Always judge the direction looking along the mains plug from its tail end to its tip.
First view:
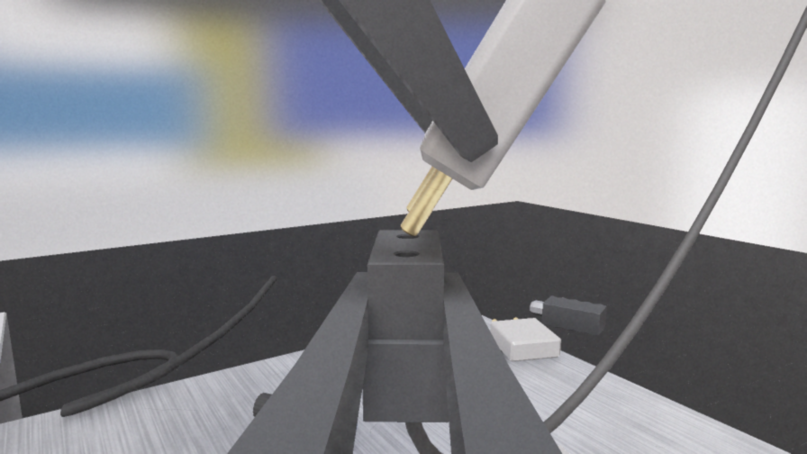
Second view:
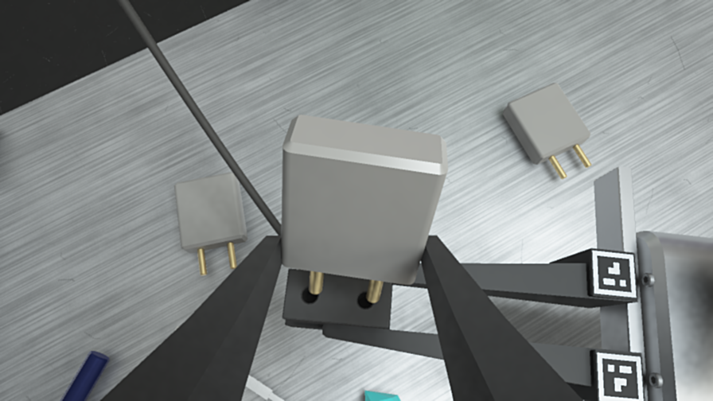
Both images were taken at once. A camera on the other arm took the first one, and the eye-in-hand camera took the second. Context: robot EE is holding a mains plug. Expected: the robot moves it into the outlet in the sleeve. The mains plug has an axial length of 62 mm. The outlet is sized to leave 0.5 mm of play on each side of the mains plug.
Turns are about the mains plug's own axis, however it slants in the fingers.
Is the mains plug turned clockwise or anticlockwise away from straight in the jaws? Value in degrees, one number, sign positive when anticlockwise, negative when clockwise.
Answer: -5
